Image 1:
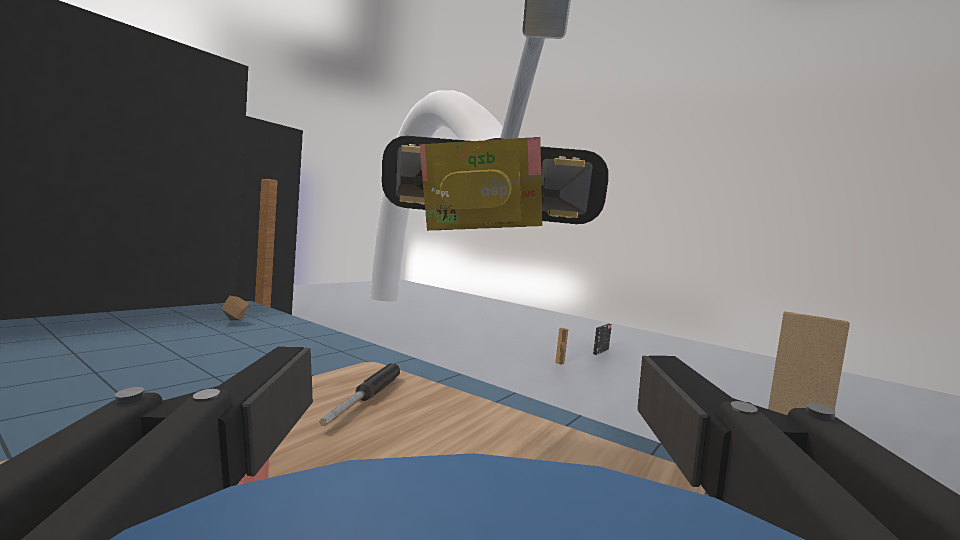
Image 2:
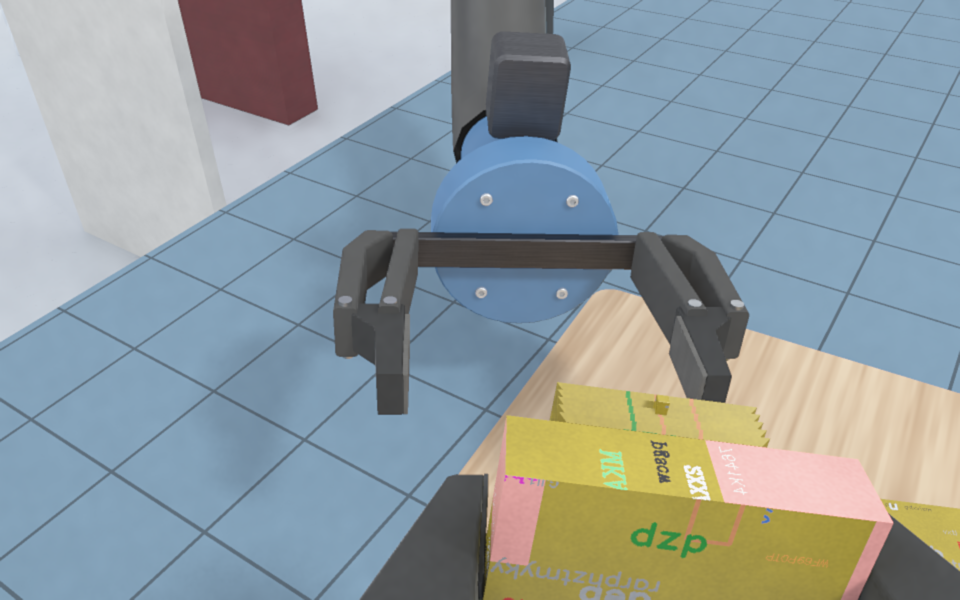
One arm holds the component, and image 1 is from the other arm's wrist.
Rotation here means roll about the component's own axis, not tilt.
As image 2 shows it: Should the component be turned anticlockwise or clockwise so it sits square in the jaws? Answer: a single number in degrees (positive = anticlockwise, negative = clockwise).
8

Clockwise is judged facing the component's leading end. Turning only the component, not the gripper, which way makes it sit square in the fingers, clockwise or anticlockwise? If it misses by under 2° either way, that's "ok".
Clockwise

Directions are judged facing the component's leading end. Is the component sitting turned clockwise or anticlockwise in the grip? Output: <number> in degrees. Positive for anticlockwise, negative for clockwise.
8

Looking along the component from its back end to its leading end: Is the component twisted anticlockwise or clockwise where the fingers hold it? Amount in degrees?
Clockwise, 8°
